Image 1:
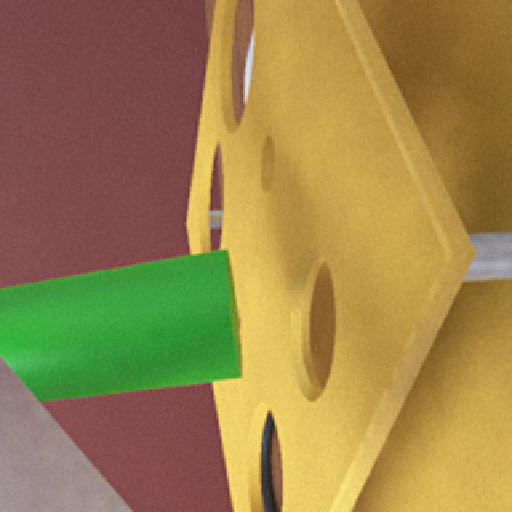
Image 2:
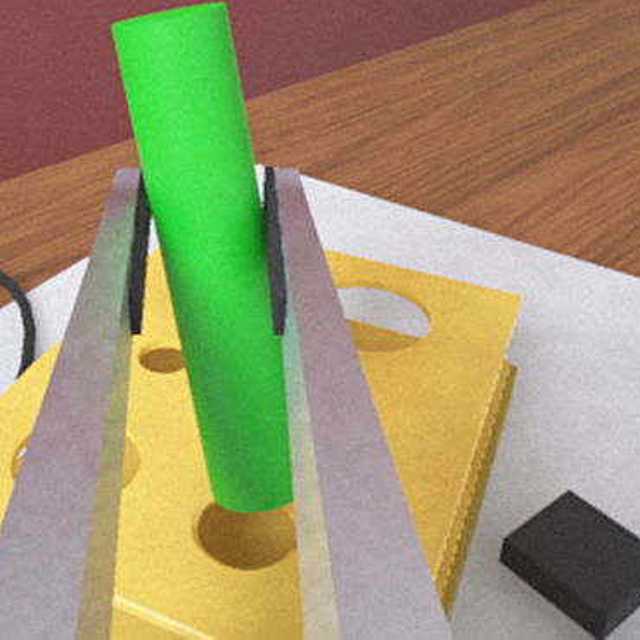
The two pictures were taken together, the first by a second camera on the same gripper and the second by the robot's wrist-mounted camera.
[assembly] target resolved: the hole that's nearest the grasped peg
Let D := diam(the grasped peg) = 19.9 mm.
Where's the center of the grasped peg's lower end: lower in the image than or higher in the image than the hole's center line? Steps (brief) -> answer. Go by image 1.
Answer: Tip at [234, 313], hole at [311, 326]
Gap along the axis ≈ 11.3 mm
Pushed straight in, it lands at [313, 310]
Its miss has a component of 15.6 px up in the image
Scale that way ≈ 6.65 px/mm
Offset = 15.6 / 6.65 = 2.3 mm
Answer: Higher
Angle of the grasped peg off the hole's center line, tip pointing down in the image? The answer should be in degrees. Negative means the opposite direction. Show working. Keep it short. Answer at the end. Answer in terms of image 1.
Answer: Tip at [234, 313]
30 mm back along its center line: [45, 341]
If it were straight, that would be at [37, 321]
The difference has a component of 20.2 px down in the image
At about 6.15 px/mm, that's 20.2 / 6.15 = 3.3 mm
Its tail end leans asin(3.3 / 30) = 6° that way, so its tip points up in the image
Answer: -6
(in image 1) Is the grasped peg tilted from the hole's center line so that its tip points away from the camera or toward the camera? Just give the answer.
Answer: Toward
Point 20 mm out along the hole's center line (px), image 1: [175, 331]
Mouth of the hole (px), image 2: [246, 523]
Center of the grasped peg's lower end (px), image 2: [260, 481]
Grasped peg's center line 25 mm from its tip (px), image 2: [238, 366]
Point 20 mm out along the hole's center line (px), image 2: [248, 447]
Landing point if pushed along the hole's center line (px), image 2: [259, 523]
